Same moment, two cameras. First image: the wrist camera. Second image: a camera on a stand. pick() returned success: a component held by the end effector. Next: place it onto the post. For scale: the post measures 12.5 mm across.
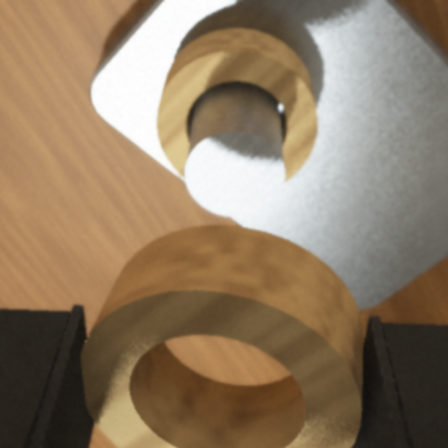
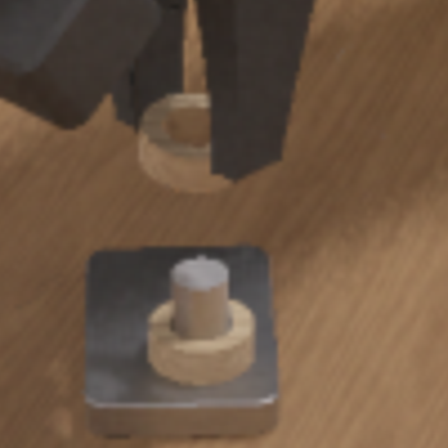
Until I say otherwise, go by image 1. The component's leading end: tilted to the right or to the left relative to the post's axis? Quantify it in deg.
9° right
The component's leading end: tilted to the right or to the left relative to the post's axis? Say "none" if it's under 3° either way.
right
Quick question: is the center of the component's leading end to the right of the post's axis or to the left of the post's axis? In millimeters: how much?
0 mm
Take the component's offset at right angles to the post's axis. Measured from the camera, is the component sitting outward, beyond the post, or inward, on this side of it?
Inward
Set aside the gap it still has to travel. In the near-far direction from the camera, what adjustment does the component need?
Move it farther from the camera.
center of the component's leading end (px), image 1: (234, 328)
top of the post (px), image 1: (235, 175)
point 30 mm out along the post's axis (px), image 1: (229, 347)
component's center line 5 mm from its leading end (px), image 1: (224, 368)
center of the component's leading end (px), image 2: (192, 159)
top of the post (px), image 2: (200, 273)
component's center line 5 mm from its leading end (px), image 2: (194, 140)
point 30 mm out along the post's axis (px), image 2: (198, 153)
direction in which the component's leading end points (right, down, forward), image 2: [-0.07, 0.73, 0.68]
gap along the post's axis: 29 mm
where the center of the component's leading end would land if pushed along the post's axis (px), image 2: (194, 275)
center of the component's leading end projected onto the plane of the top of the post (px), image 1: (238, 166)
